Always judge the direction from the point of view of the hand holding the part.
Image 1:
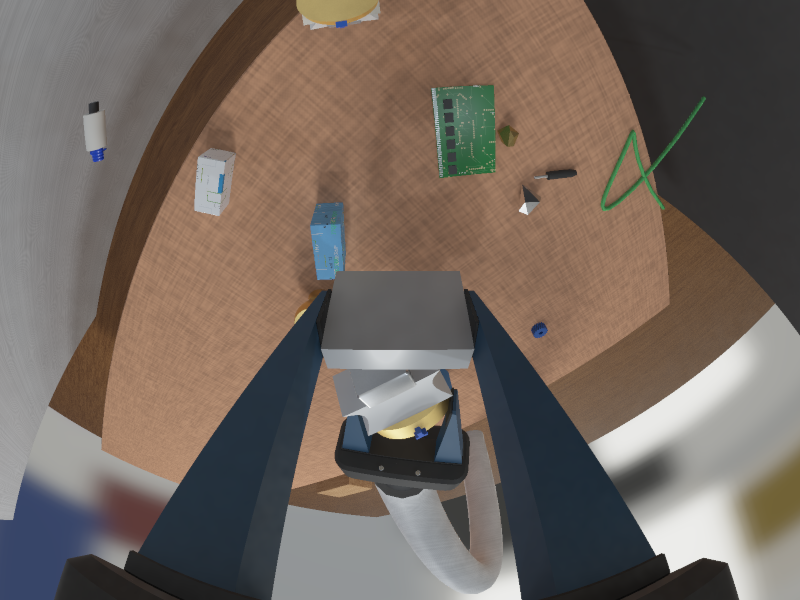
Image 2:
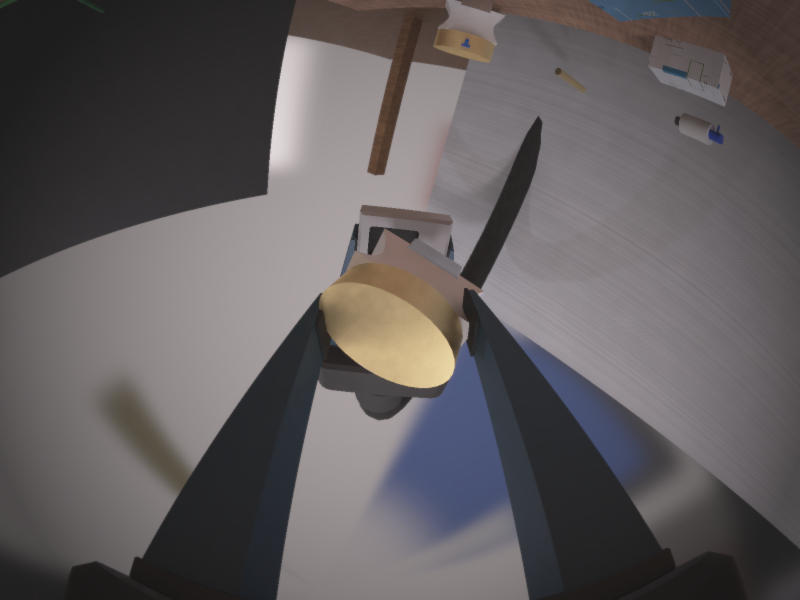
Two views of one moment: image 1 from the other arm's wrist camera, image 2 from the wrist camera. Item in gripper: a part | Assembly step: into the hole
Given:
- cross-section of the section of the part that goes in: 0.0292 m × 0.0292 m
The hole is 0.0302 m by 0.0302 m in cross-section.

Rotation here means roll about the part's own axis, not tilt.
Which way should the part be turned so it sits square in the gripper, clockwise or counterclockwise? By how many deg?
28.3° counterclockwise
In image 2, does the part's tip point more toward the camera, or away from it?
Away
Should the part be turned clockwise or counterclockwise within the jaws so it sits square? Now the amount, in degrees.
28.3° counterclockwise
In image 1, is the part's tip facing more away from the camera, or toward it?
Toward
